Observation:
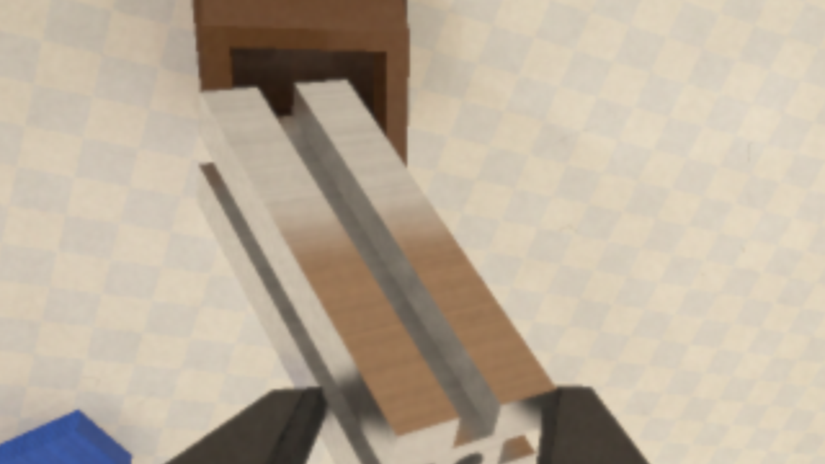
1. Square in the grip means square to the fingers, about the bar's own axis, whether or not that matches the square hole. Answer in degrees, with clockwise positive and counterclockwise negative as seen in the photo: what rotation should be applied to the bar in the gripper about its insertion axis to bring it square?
-17°
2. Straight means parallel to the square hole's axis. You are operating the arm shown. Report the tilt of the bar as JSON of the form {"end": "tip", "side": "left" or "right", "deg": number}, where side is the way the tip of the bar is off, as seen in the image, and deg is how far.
{"end": "tip", "side": "left", "deg": 17}
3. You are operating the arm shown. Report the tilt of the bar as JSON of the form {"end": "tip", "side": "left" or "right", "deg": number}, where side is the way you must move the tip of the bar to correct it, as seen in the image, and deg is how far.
{"end": "tip", "side": "right", "deg": 17}
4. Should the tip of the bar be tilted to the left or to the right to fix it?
The tip should be tilted to the right.
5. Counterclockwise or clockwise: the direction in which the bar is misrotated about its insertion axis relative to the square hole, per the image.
clockwise
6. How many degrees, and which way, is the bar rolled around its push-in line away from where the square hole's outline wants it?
4° clockwise.
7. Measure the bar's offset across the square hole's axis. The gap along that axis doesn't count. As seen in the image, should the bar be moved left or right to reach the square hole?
Right
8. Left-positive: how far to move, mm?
-6 mm
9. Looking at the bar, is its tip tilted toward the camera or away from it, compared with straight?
toward
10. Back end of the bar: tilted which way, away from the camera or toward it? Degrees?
Away from the camera, 9°
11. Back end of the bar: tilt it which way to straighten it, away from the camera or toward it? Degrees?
Toward the camera, 9°
